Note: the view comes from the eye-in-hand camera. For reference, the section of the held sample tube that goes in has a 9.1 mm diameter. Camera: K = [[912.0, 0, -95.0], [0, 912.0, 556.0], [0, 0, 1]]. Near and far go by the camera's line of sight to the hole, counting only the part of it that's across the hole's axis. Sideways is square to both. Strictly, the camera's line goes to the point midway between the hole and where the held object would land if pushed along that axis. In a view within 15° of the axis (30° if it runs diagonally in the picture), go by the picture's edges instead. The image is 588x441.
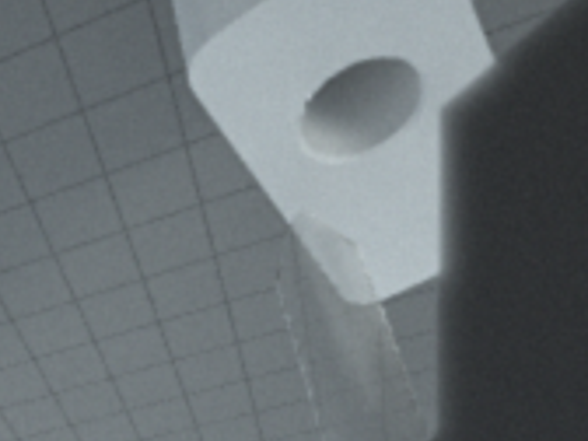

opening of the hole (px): [360, 112]
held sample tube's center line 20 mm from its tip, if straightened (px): [336, 352]
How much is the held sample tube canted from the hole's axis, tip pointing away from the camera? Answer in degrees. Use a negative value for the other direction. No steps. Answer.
1
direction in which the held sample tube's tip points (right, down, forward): [-0.01, -0.87, 0.49]
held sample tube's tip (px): [301, 219]
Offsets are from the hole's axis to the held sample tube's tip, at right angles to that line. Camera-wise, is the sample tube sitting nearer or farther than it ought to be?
farther
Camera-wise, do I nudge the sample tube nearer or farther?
nearer
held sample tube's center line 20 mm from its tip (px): [344, 348]
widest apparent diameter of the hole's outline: 133 px
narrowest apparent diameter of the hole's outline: 83 px
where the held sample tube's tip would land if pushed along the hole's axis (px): [298, 206]
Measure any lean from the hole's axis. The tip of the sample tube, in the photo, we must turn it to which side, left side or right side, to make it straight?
right
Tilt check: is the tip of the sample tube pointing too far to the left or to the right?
left
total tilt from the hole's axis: 2°
